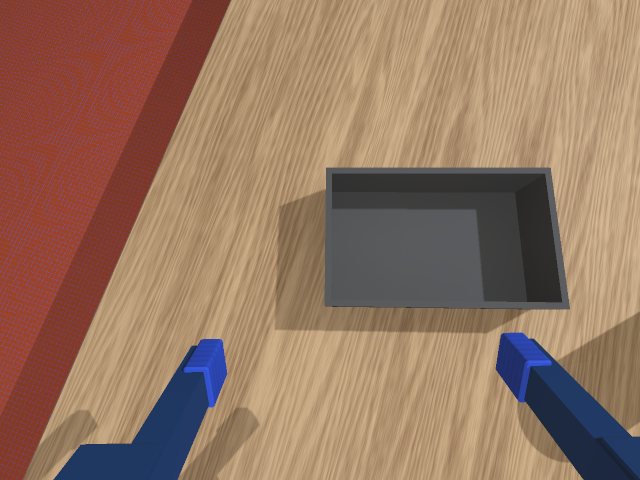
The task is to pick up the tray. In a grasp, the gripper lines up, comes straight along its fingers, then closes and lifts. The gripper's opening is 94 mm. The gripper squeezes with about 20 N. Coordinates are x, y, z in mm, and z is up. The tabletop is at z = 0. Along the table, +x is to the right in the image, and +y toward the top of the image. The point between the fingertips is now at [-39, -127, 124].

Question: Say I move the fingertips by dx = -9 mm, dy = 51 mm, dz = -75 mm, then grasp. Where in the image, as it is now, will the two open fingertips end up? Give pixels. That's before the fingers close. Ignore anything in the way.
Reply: [254, 250] and [411, 246]

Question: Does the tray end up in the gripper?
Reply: No.
